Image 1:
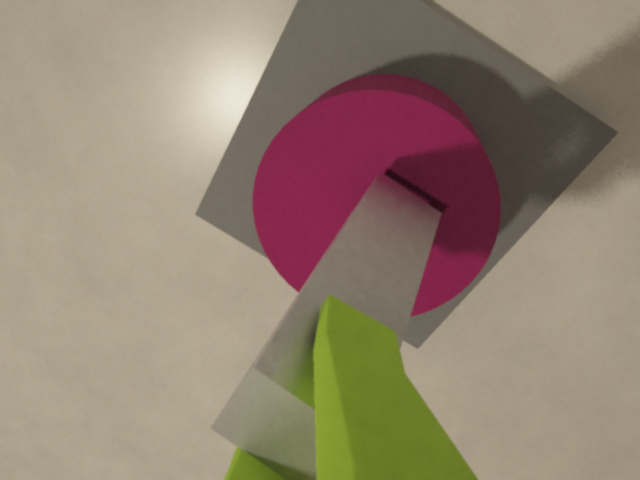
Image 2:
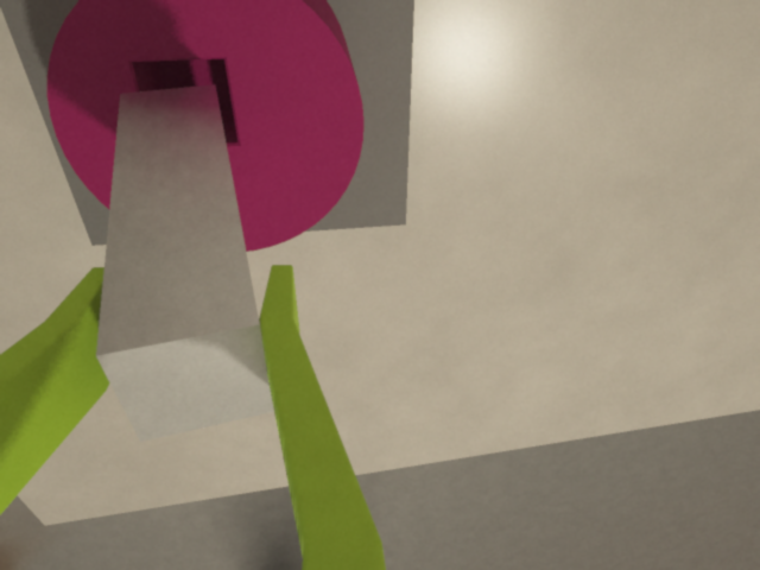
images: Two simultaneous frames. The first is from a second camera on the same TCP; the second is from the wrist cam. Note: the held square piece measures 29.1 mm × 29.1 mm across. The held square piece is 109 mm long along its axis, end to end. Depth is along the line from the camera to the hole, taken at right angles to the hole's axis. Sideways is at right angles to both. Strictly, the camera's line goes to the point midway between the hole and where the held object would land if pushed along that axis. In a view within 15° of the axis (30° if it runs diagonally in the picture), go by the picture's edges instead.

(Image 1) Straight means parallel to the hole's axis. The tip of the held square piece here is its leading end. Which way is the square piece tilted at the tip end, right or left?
Right
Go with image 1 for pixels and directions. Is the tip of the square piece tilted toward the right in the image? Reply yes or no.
yes
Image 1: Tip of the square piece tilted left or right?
Right
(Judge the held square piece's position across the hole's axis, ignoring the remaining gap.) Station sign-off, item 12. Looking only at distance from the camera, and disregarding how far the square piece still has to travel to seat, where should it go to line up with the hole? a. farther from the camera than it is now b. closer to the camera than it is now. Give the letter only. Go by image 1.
a
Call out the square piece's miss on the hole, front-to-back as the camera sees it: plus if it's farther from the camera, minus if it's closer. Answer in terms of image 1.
-3.6 mm
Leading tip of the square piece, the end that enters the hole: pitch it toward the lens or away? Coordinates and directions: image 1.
Away
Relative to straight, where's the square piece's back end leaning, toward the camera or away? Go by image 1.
It's leaning away from the camera.
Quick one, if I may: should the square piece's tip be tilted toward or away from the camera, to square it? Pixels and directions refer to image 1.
Away
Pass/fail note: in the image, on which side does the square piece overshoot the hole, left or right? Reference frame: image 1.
Left
